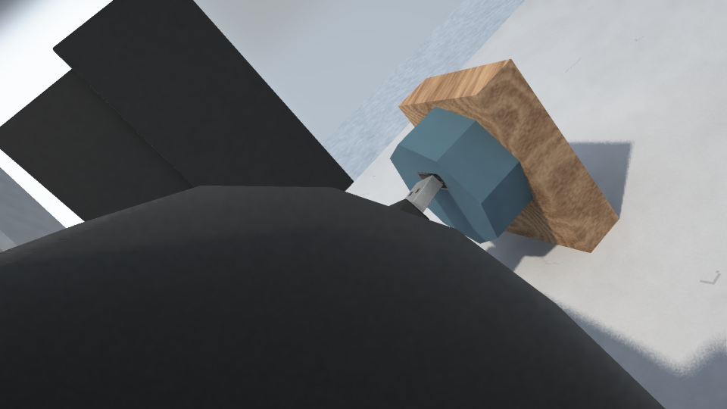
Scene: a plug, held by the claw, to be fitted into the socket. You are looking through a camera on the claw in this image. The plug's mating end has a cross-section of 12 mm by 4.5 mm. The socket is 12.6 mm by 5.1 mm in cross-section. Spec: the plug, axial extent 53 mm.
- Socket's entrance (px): (432, 180)
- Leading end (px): (429, 183)
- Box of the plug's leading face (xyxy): [416, 174, 444, 191]
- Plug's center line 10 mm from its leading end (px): (411, 207)
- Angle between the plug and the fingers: 65°
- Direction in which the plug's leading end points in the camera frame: [0.59, -0.75, 0.32]
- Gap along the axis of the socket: 1.1 mm
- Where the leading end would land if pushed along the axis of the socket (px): (432, 180)
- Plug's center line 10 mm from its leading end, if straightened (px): (408, 206)

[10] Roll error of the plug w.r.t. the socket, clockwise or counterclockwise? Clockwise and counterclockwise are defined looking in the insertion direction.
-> Counterclockwise

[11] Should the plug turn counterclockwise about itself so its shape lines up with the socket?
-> No

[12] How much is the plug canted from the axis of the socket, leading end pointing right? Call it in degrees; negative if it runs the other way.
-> -6

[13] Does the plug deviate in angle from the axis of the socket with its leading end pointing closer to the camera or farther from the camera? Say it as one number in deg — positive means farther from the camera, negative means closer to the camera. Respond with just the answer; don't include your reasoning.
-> 7

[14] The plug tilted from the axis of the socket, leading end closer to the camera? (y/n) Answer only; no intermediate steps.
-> No
